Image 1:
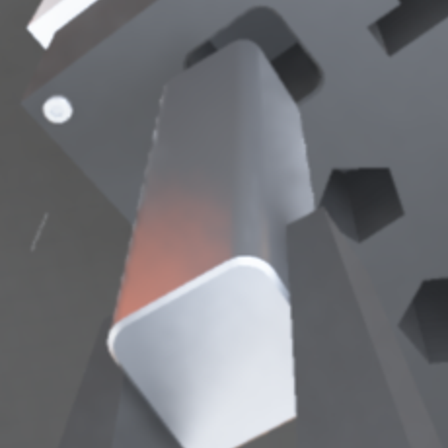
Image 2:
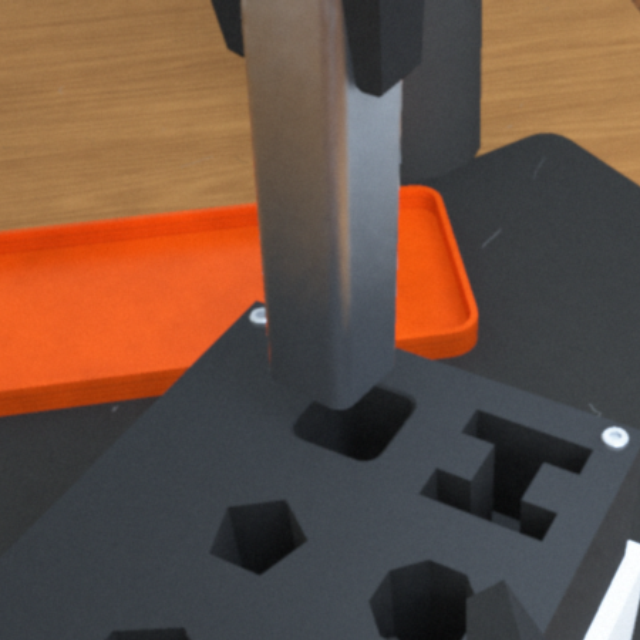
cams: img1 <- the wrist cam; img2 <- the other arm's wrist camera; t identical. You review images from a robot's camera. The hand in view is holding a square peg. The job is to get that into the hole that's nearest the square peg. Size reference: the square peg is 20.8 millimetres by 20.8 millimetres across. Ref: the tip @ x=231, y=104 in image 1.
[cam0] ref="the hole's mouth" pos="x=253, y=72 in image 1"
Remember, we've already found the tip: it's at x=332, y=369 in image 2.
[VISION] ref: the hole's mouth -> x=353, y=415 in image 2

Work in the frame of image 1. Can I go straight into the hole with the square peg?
Not yet. Swing the square peg's tail end 4.2° away from the camera, pivoting on its tip. Turn it 5.7° counterclockwise, as seen from its tail end. Move the square peg 4 mm right and 2 mm towards the camera. Then slide it straight in.
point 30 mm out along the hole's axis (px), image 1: x=256, y=138
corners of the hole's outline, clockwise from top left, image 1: x=178, y=63, x=264, y=0, x=329, y=82, x=243, y=141
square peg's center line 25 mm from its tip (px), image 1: x=230, y=154
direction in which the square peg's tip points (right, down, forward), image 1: [0.01, -0.31, 0.95]
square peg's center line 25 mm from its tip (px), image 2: x=330, y=273
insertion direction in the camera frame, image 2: [0.01, 0.70, 0.72]
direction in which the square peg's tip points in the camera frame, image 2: [-0.06, 0.72, 0.69]
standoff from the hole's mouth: 11 mm
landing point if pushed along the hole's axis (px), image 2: x=337, y=405
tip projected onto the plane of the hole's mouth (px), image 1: x=231, y=82
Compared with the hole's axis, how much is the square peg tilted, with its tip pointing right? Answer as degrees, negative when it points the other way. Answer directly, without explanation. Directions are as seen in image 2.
-3.9
